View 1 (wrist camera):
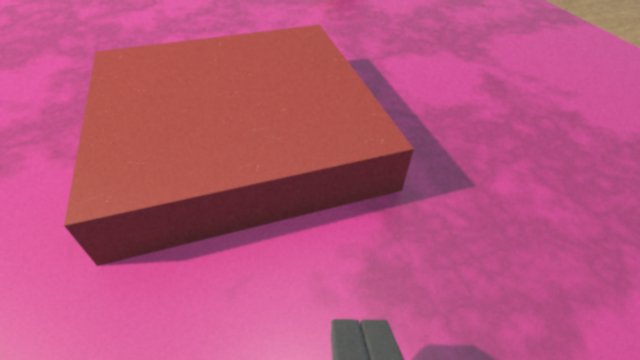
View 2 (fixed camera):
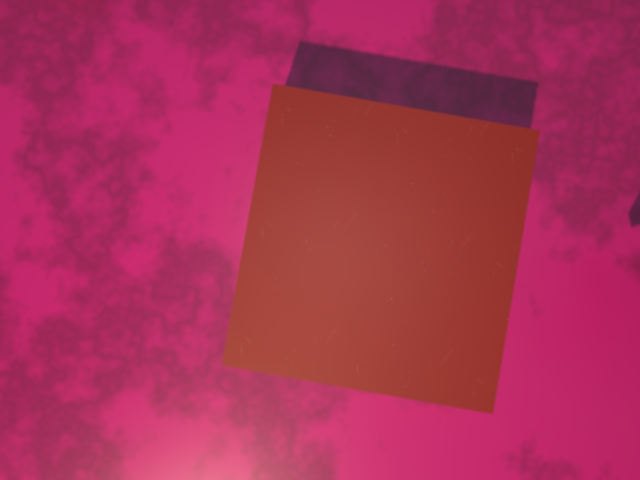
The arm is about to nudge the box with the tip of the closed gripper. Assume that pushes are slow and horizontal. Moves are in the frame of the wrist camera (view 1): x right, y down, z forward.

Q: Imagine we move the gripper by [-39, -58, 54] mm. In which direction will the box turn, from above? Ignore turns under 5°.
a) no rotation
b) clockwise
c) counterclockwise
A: a

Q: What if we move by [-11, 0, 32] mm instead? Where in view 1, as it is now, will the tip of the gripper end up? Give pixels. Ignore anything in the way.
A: [322, 296]
